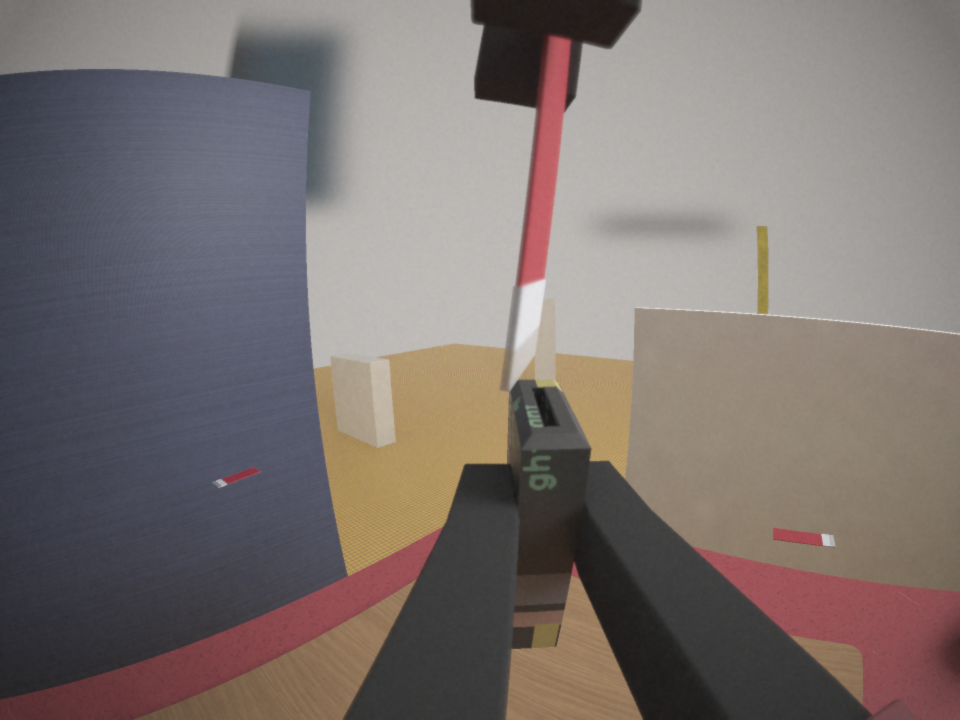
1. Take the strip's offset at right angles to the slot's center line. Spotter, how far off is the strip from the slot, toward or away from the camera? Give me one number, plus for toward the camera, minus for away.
+21.5 mm
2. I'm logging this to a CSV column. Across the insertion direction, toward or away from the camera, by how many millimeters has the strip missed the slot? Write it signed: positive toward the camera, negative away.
21.5
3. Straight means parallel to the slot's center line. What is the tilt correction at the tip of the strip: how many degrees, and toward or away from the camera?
2° away from the camera
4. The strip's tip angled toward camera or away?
toward
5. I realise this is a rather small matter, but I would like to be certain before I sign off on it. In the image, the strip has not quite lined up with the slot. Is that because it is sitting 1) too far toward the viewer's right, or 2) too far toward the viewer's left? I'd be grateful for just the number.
2
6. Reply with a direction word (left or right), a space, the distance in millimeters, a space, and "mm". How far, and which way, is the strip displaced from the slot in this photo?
left 3.4 mm
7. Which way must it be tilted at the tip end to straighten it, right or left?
right
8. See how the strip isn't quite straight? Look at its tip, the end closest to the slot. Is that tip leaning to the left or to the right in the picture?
Left
